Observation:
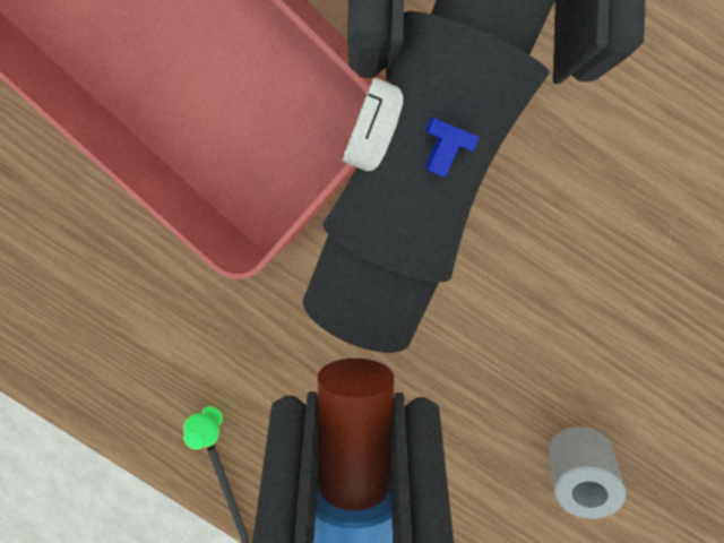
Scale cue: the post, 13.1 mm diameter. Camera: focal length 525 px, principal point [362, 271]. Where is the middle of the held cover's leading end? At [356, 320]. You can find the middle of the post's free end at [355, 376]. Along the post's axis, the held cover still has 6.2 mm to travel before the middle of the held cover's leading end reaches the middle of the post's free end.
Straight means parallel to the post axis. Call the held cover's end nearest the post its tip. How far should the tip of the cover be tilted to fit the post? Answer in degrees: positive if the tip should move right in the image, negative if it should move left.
+21°

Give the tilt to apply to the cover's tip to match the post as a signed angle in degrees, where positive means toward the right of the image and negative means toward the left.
+21°

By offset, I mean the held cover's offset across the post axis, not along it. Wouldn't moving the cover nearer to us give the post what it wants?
Yes

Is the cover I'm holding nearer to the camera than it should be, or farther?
It's farther than it should be.

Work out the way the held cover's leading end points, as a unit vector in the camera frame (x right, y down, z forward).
[-0.37, 0.88, 0.30]

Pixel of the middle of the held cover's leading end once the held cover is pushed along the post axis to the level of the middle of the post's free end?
[356, 351]

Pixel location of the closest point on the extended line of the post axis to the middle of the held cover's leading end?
[356, 343]

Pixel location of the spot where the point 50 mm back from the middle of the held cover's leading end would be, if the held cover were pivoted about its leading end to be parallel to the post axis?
[361, 18]
